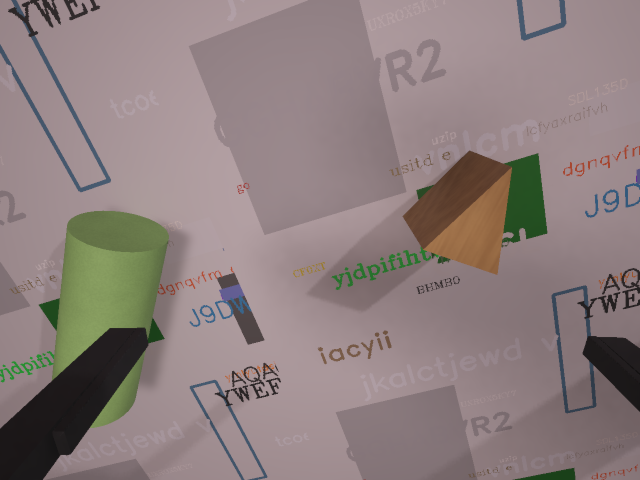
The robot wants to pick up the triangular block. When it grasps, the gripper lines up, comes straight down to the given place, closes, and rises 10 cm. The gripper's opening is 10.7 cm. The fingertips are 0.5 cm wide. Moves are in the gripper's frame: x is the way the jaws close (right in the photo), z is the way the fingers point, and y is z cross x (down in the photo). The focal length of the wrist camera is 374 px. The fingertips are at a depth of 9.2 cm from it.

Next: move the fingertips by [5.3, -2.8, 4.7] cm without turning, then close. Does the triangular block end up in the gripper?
No

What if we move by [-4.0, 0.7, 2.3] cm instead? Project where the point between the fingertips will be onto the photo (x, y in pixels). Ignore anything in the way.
[228, 312]

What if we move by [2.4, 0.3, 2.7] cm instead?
[433, 296]
